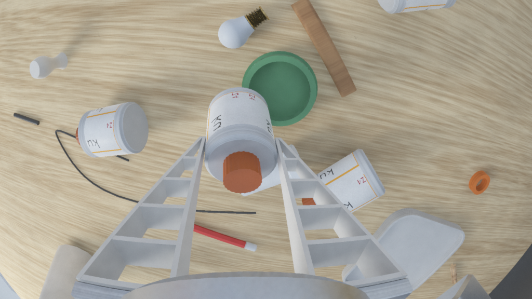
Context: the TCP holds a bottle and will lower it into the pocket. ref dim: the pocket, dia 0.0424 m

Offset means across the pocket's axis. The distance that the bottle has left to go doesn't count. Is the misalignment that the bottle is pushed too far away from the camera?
Yes
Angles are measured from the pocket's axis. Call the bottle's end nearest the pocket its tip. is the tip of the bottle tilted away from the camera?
no
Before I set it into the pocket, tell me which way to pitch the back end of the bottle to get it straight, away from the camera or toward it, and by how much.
Toward the camera by 14.4°
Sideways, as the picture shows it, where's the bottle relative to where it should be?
Too far left
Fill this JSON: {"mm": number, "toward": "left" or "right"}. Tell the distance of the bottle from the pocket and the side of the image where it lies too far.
{"mm": 22.7, "toward": "left"}
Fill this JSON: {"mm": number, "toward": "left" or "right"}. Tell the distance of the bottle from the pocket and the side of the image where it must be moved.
{"mm": 22.7, "toward": "right"}
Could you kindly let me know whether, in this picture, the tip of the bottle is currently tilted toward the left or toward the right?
The tip is tilted toward the left.
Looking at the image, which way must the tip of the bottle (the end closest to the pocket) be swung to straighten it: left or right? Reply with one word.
right
